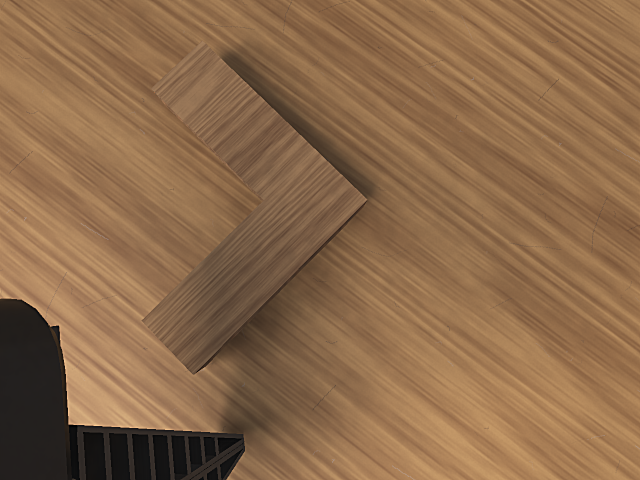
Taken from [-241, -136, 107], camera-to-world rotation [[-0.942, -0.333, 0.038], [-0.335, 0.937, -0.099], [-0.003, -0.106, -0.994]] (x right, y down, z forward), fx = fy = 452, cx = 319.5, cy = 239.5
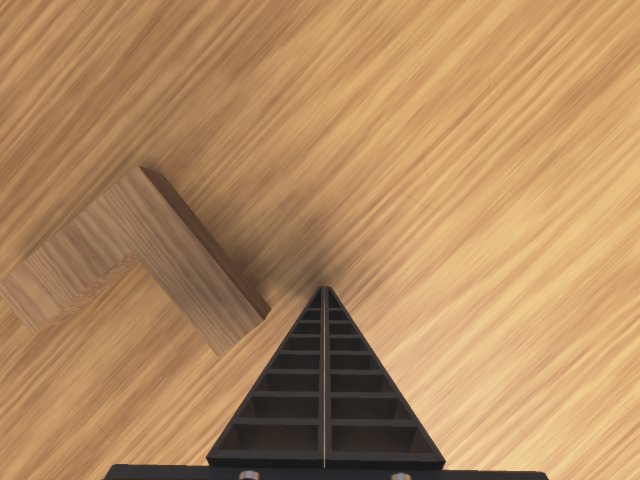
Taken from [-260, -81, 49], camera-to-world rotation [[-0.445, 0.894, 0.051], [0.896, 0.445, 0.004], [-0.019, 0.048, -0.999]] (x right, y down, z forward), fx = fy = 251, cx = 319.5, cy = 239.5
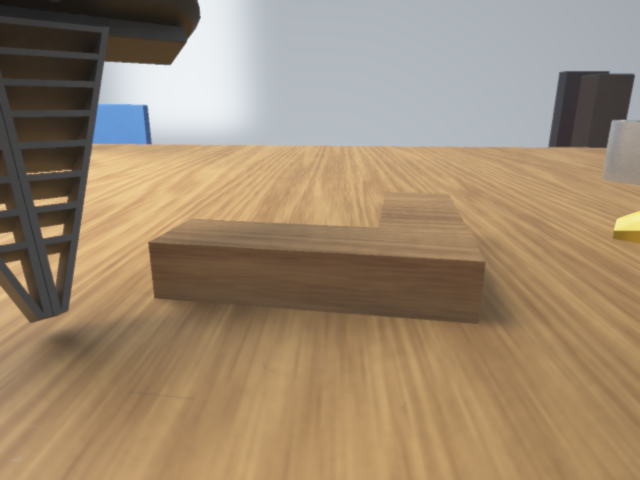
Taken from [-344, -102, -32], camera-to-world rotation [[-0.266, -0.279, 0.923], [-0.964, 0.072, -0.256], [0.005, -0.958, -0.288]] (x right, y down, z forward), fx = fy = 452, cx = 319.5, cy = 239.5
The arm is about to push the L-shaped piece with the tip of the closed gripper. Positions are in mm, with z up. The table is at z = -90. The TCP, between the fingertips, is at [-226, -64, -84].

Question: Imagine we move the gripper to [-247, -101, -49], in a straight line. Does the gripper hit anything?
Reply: No.
